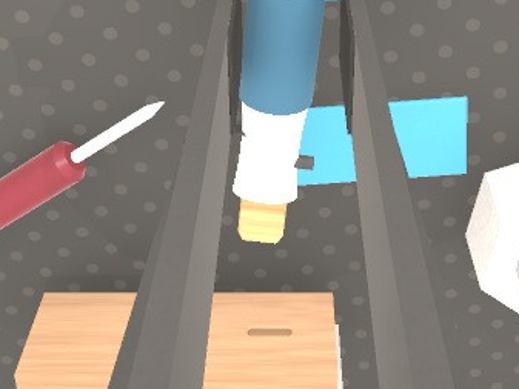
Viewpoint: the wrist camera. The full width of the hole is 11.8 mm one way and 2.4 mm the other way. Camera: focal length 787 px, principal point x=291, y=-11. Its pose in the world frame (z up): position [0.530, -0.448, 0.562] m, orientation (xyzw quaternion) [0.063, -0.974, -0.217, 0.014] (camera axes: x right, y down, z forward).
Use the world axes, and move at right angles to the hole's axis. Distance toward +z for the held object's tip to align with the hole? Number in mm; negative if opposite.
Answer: 2
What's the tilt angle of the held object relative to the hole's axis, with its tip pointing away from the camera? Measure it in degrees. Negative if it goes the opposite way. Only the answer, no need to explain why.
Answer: 0
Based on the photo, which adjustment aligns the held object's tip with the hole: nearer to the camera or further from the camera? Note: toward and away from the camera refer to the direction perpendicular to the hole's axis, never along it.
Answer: nearer
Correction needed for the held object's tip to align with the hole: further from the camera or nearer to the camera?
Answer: nearer
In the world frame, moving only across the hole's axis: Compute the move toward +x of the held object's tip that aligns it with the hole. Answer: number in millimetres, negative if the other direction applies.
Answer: -2
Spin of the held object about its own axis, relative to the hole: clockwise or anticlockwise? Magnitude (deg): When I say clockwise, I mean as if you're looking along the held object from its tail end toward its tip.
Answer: 2 deg clockwise
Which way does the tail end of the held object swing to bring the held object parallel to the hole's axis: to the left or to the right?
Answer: left
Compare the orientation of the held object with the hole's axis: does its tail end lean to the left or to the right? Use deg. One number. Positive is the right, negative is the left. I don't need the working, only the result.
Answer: 6
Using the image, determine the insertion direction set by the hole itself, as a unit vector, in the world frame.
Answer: [-0.13, 0.99, 0.00]
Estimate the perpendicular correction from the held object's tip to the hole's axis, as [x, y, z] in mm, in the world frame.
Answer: [-2.2, -0.3, 2.4]
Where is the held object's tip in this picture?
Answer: x=259, y=239
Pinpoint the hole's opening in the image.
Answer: x=269, y=330
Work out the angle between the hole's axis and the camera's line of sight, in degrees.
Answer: 41
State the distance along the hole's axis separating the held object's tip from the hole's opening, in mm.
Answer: 30
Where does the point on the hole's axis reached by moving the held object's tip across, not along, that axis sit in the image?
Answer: x=268, y=246
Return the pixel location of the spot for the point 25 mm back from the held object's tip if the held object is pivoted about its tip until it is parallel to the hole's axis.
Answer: x=258, y=159
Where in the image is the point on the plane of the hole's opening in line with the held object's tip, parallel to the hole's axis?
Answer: x=261, y=323
